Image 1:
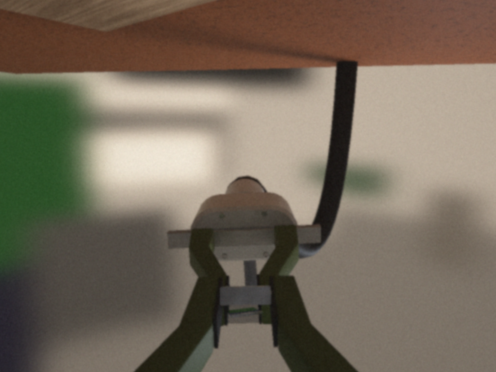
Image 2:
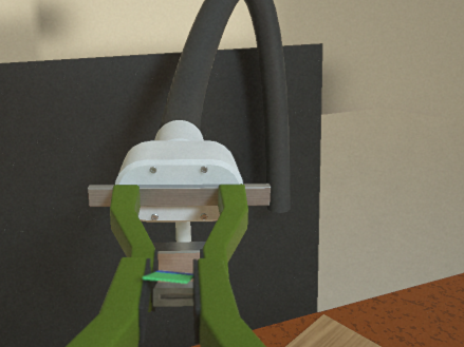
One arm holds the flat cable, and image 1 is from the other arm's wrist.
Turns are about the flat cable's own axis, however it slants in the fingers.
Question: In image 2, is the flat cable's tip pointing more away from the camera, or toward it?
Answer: Away
